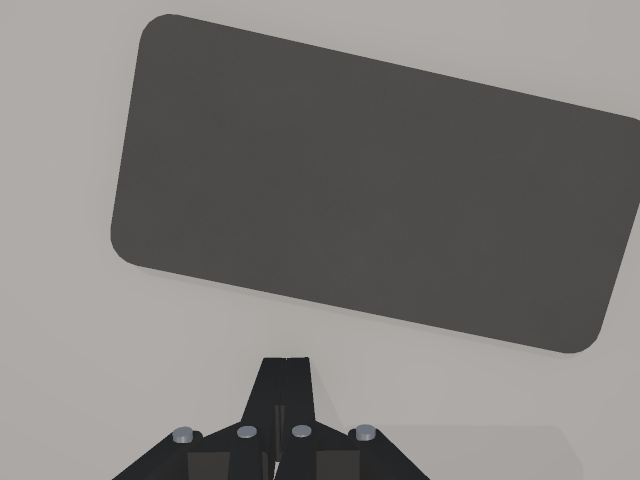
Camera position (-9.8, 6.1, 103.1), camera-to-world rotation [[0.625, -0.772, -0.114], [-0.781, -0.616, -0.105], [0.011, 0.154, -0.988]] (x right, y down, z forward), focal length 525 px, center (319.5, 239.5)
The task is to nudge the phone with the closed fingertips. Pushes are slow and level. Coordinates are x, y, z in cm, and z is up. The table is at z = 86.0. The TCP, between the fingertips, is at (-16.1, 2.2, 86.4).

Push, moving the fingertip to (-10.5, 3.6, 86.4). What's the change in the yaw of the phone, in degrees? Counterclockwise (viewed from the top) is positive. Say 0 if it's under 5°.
0
